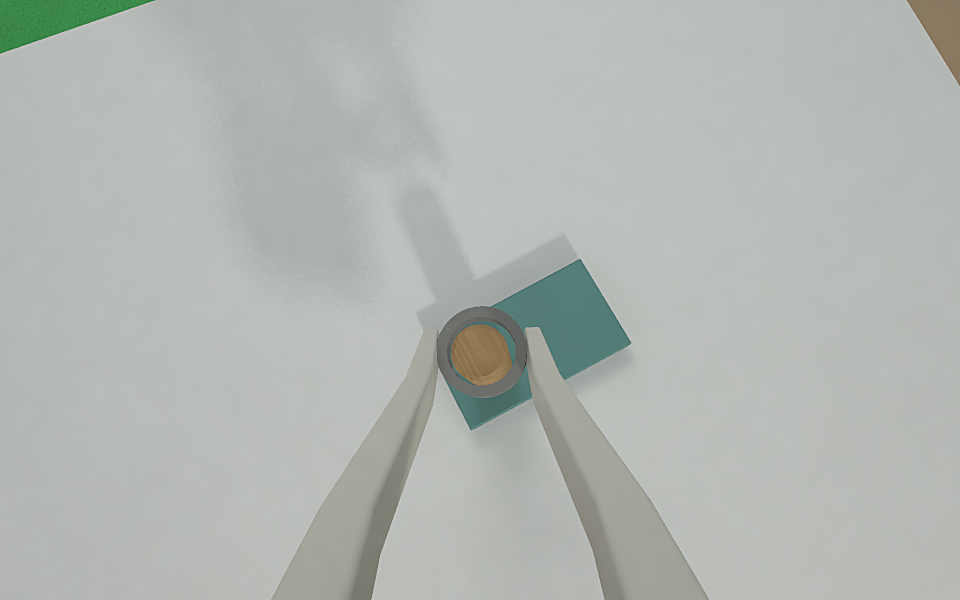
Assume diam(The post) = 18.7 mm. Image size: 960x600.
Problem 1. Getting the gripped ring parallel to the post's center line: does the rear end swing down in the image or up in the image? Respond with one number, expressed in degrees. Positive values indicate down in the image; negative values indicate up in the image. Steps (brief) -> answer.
Lower end at (483, 353)
10 mm back along its center line: (480, 349)
If it were straight, that would be at (480, 349)
The difference has a component of 0.0 px up in the image
At about 3.64 px/mm, that's 0.0 / 3.64 = 0.0 mm
Its rear end leans asin(0.0 / 10) = 0° that way
So: 0
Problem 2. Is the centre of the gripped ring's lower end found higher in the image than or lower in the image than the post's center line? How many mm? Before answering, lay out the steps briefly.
Lower end at (483, 353), post at (479, 352)
Gap along the axis ≈ 17.8 mm
Pushed straight on, it lands at (487, 360)
Its miss has a component of 8.8 px down in the image
Scale that way ≈ 3.09 px/mm
Offset = 8.8 / 3.09 = 2.8 mm
So: lower, 2.8 mm
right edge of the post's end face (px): (503, 351)
